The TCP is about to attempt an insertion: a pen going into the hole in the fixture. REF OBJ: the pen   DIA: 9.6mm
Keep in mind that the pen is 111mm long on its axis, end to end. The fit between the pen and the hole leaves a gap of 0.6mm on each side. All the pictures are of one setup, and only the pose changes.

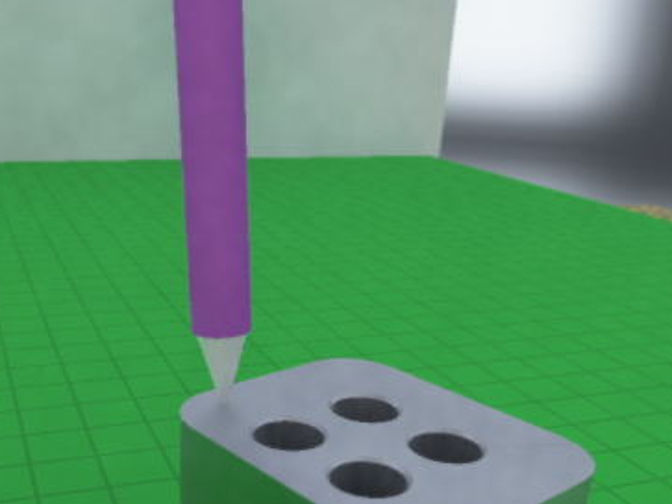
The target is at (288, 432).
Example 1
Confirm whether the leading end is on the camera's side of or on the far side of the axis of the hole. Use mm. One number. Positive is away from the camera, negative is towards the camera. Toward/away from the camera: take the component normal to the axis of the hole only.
9.6
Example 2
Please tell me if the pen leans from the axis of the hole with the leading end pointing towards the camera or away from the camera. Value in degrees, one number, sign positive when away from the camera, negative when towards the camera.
-3
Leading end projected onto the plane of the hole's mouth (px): (224, 404)

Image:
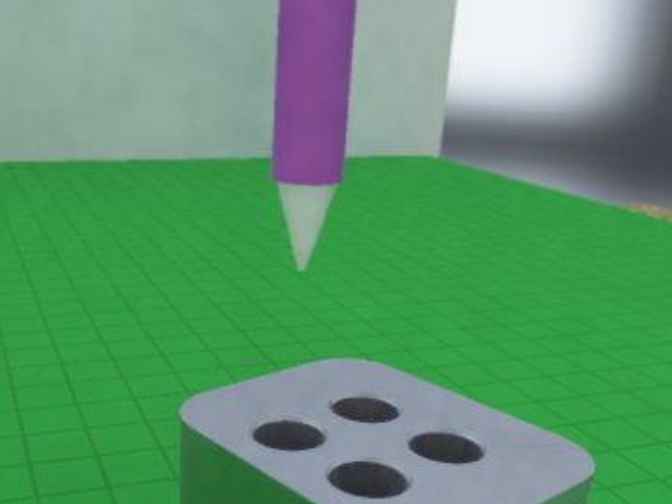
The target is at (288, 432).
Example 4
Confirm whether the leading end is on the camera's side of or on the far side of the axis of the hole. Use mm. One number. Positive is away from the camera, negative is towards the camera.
-0.3
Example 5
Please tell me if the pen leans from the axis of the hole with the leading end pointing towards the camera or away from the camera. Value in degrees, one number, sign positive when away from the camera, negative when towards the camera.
0
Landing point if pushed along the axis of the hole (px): (291, 433)

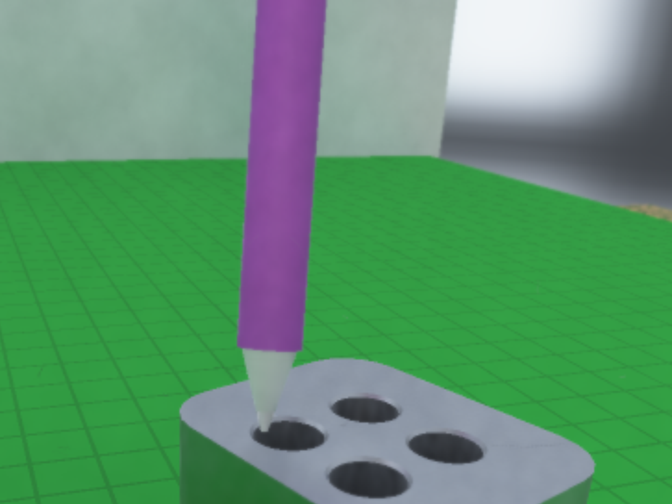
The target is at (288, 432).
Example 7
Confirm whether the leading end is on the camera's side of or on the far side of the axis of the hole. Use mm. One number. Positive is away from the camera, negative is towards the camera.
-3.0
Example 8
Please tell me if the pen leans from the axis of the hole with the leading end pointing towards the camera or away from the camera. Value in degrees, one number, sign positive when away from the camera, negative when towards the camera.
-15
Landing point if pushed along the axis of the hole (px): (263, 440)

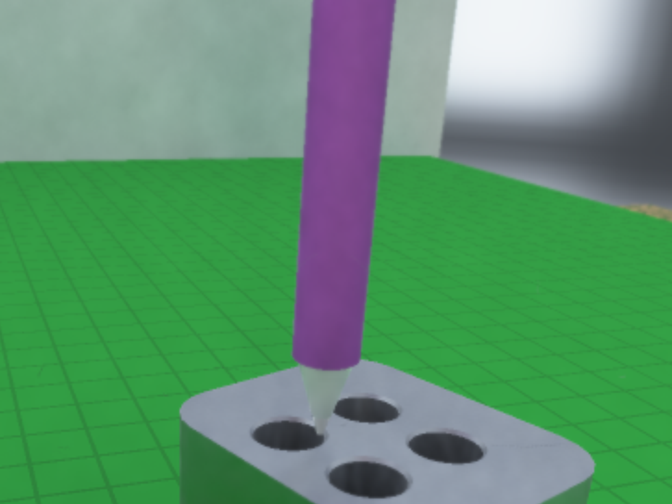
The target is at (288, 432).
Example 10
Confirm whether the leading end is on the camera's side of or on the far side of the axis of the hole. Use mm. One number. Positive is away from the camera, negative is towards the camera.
-3.5
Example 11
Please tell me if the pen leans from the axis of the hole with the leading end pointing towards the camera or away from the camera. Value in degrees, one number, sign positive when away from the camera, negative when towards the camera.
4
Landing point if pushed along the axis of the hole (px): (319, 445)

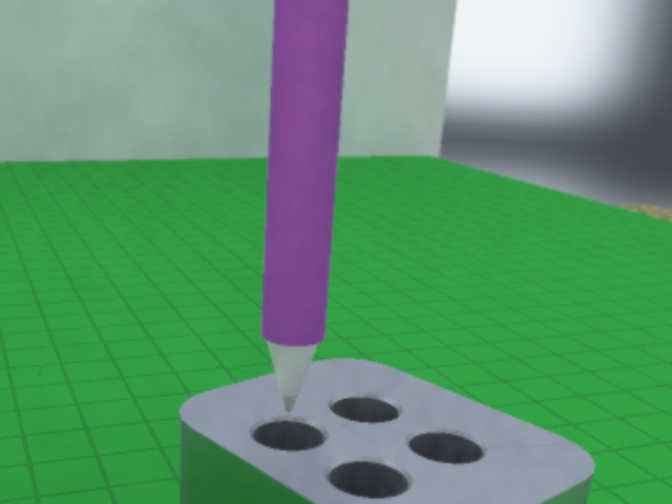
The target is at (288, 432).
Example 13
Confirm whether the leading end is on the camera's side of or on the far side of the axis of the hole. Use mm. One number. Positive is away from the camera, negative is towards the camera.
4.1
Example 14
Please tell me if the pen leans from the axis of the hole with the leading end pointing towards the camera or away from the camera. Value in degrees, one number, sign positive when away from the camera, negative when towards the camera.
0
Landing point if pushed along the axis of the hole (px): (288, 421)

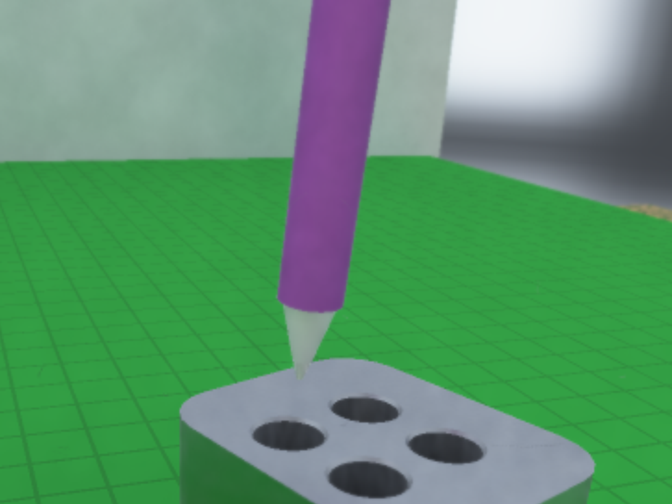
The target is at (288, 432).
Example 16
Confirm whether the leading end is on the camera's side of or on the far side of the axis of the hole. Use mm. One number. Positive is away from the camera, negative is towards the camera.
1.6
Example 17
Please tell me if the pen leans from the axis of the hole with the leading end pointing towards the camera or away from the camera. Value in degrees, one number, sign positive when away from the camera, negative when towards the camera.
2
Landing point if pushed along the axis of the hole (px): (296, 428)

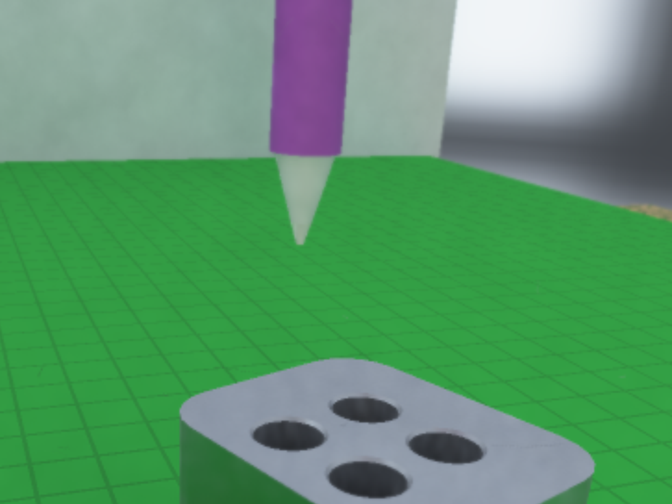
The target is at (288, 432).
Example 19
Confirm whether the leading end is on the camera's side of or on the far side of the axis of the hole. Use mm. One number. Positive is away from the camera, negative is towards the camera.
0.0
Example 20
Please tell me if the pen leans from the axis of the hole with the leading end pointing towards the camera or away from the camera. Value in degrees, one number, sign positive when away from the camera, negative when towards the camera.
0
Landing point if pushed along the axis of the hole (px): (288, 432)

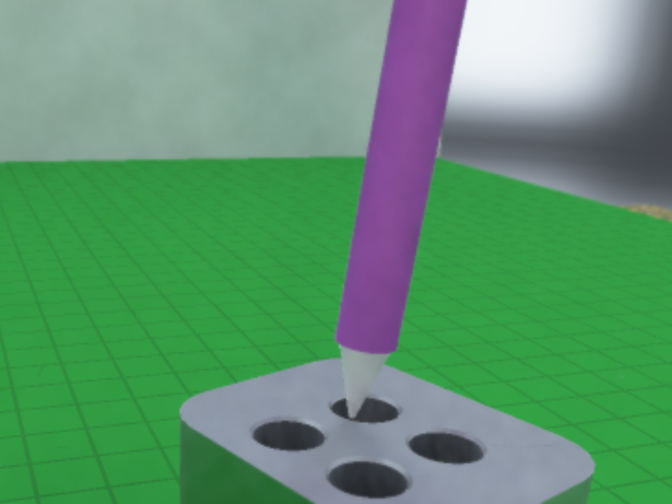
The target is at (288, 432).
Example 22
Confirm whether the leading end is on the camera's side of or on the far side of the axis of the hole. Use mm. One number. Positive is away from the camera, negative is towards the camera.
7.2
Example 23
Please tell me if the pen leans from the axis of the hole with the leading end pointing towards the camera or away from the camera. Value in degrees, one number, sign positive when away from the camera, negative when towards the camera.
-2
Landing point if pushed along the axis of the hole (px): (351, 417)
